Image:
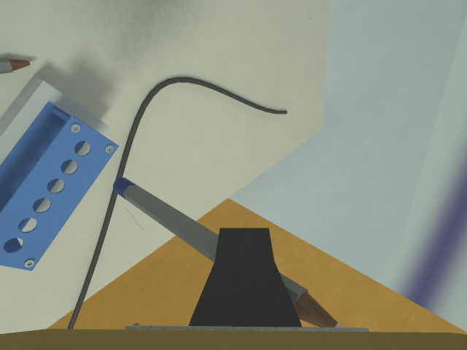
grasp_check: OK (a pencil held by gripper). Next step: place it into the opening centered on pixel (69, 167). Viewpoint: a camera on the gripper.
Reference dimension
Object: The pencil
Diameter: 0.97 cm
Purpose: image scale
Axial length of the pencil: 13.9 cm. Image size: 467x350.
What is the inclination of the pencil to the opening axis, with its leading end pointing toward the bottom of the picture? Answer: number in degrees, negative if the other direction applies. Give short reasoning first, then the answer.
Leading end at (120, 185)
50 mm back along its center line: (168, 216)
If it were straight, that would be at (170, 223)
The difference has a component of 7.3 px toward the top of the picture
At about 1.74 px/mm, that's 7.3 / 1.74 = 4.2 mm
Its rear end leans asin(4.2 / 50) = 5° that way, so its leading end points toward the bottom of the picture
Answer: 5
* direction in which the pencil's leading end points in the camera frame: [-0.69, -0.27, 0.67]
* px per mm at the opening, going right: 1.7
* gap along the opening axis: 44.6 mm
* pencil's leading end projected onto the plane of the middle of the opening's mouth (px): (88, 160)
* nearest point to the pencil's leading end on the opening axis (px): (99, 193)
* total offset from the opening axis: 12.2 mm
